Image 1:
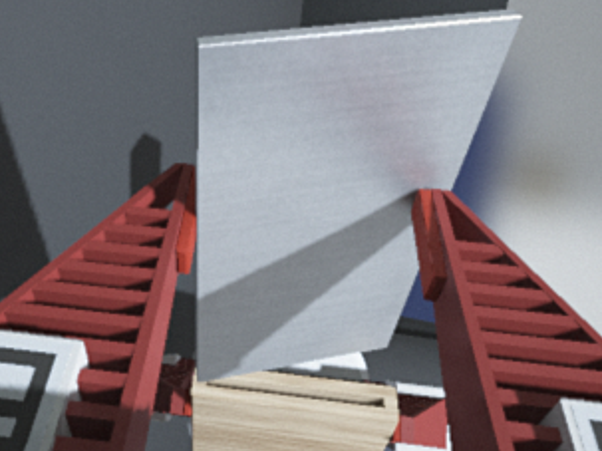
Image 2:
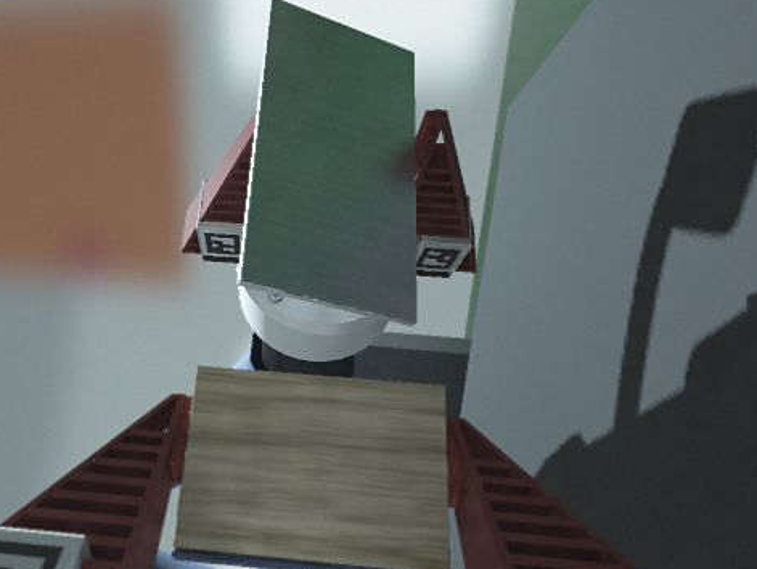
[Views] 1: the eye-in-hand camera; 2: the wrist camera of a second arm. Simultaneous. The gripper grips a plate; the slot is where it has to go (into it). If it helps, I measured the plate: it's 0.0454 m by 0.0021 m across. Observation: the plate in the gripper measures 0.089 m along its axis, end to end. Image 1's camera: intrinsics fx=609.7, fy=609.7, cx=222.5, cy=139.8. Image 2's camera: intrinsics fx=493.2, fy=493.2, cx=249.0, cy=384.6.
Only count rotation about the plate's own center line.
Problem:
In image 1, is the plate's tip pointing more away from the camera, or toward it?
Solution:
Away
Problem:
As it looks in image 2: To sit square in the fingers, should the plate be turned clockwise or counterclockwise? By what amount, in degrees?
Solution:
Counterclockwise, 18°
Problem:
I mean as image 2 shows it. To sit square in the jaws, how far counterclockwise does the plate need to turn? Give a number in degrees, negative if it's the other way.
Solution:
18
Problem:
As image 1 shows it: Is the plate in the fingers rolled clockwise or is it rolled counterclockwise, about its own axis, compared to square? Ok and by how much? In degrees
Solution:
Counterclockwise, 18°
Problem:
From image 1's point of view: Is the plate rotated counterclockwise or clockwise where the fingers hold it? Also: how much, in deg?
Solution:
Counterclockwise, 18°
